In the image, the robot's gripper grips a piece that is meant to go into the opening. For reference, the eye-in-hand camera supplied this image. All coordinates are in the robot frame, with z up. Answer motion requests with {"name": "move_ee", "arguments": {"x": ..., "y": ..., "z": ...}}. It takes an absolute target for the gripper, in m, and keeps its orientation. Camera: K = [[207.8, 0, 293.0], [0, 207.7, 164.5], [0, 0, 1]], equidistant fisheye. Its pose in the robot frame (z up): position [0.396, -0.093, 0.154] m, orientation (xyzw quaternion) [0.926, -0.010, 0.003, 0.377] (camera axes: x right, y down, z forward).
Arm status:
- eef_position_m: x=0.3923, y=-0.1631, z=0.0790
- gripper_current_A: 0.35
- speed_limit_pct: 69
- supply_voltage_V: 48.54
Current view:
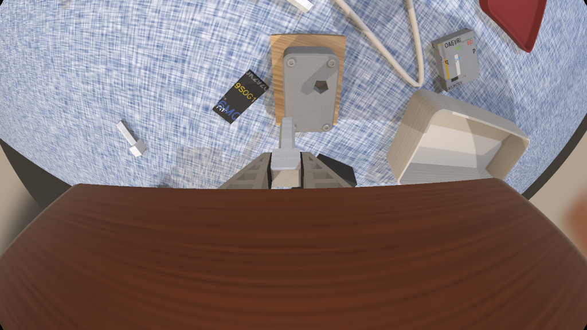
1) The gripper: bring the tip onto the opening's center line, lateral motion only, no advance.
{"name": "move_ee", "arguments": {"x": 0.4146, "y": -0.1475, "z": 0.0790}}

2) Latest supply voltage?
48.54 V

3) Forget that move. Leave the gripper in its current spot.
{"name": "move_ee", "arguments": {"x": 0.3923, "y": -0.1631, "z": 0.0790}}
